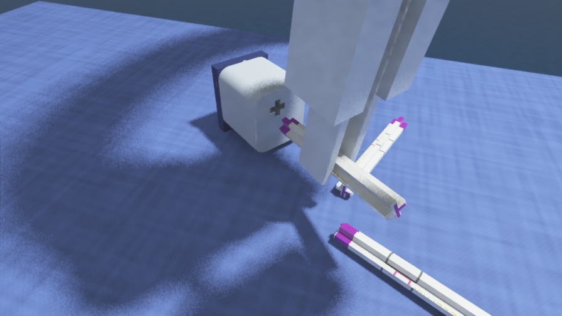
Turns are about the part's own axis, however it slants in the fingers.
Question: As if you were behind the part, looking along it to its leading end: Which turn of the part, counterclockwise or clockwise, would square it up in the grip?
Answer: Clockwise
